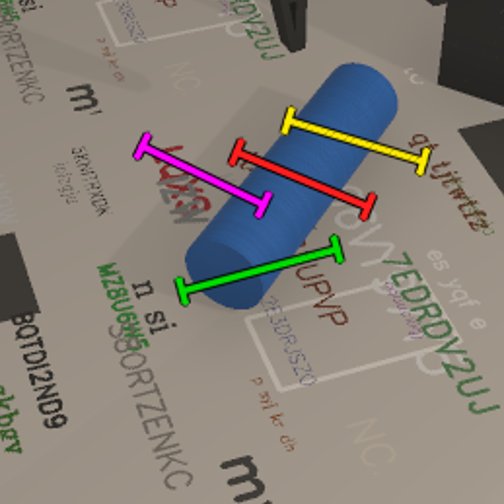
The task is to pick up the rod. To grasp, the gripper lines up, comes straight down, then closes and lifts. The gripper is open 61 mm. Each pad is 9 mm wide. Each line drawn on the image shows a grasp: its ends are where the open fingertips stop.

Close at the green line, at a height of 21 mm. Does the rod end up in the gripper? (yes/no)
no
